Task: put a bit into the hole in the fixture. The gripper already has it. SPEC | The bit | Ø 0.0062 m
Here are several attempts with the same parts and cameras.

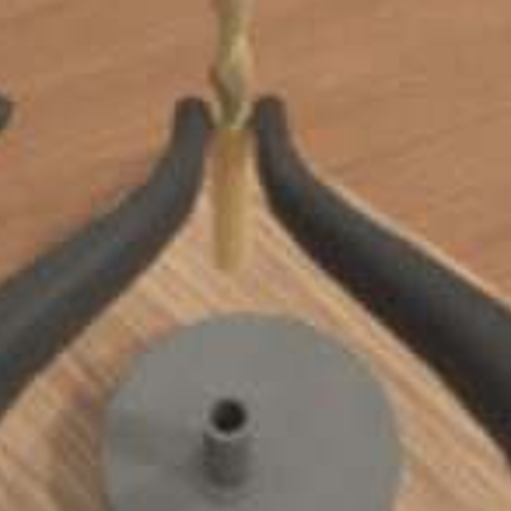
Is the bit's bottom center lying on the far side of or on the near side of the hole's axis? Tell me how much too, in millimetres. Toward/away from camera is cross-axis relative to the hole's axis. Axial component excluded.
Far side, 6 mm
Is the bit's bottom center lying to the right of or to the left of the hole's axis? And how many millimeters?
Right, 1 mm
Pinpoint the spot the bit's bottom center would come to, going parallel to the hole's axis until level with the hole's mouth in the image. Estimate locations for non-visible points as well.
(233, 384)
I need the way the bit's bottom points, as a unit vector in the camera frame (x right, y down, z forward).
[0.00, 0.70, 0.72]

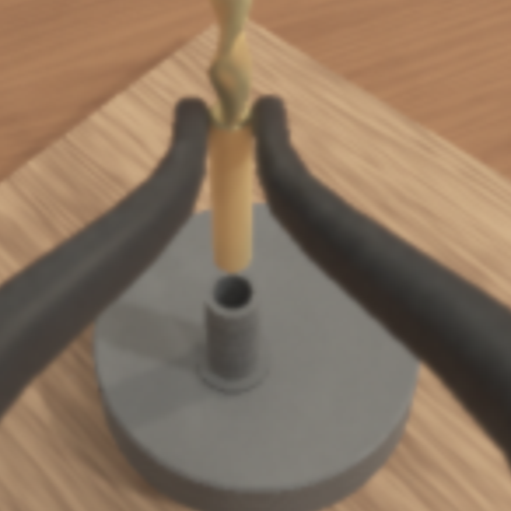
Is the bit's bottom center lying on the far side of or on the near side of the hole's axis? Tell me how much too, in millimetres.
0 mm
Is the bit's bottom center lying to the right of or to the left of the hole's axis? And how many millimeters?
0 mm
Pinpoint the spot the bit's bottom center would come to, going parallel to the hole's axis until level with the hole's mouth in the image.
(232, 292)
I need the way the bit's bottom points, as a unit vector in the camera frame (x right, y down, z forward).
[0.00, 0.70, 0.72]

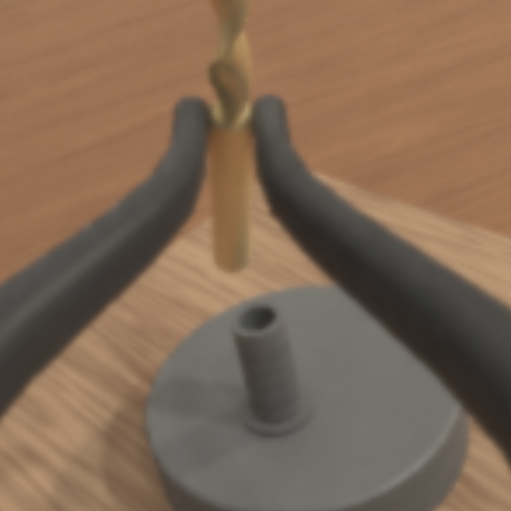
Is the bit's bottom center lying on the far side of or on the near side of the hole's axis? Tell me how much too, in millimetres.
Near side, 9 mm
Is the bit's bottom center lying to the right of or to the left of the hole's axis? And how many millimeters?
Left, 2 mm
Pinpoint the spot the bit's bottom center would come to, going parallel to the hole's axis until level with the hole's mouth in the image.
(254, 354)
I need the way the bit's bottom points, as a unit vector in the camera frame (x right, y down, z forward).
[0.00, 0.70, 0.72]

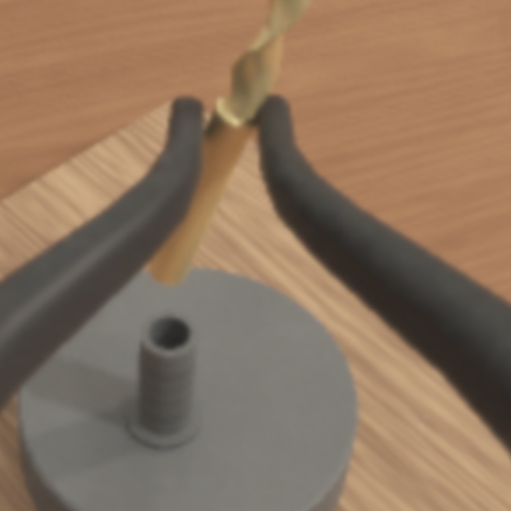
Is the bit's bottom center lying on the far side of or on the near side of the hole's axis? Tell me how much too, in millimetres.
Far side, 2 mm
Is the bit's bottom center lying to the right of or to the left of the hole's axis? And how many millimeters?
Left, 1 mm
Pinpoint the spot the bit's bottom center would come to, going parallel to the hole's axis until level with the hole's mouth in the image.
(163, 325)
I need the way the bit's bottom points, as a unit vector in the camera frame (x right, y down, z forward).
[-0.32, 0.75, 0.57]

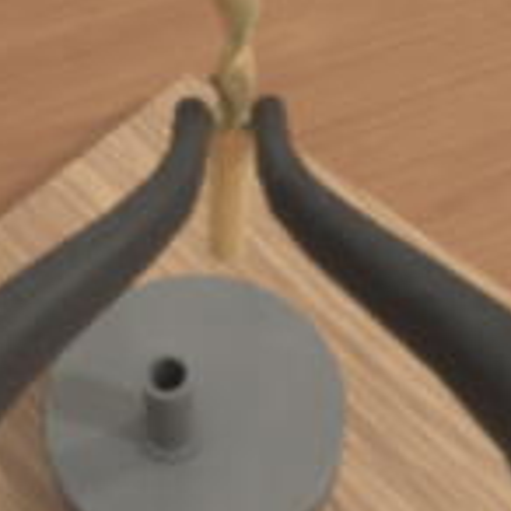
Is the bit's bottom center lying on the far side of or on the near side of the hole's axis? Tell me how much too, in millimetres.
Far side, 4 mm
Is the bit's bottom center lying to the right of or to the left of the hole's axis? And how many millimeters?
Right, 11 mm
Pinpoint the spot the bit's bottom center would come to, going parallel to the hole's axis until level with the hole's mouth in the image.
(226, 351)
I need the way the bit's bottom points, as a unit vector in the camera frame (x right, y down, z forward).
[-0.03, 0.65, 0.76]

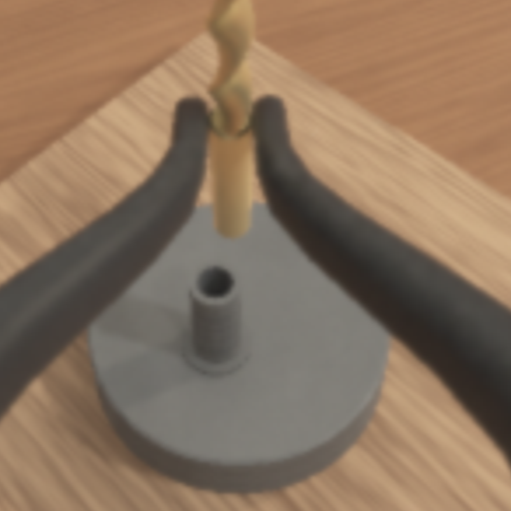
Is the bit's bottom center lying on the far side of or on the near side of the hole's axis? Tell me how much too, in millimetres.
Near side, 4 mm
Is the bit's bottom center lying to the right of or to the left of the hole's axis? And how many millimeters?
Right, 3 mm
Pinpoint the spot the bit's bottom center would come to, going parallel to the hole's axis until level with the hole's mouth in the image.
(233, 301)
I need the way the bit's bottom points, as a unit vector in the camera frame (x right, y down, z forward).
[0.00, 0.53, 0.85]

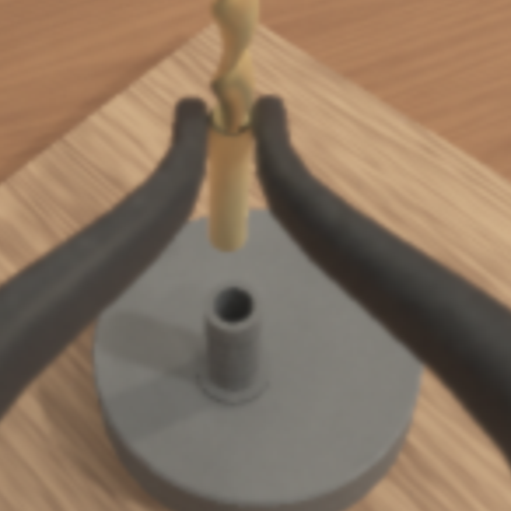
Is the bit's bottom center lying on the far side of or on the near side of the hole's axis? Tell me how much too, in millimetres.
Far side, 7 mm
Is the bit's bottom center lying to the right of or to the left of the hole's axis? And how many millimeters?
Left, 1 mm
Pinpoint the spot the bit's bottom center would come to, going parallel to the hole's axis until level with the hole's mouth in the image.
(227, 268)
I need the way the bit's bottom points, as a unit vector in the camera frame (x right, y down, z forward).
[-0.02, 0.59, 0.80]

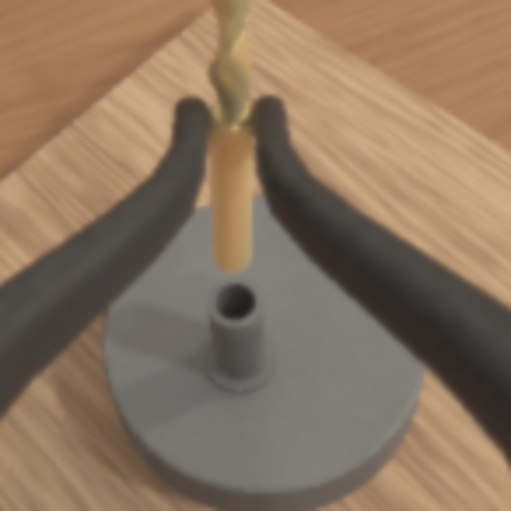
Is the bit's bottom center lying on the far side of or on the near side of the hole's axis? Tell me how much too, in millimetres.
Far side, 1 mm
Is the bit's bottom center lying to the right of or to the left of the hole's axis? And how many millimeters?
0 mm
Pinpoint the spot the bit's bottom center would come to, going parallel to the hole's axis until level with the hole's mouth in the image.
(235, 294)
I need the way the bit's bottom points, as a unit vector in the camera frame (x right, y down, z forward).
[0.00, 0.70, 0.72]
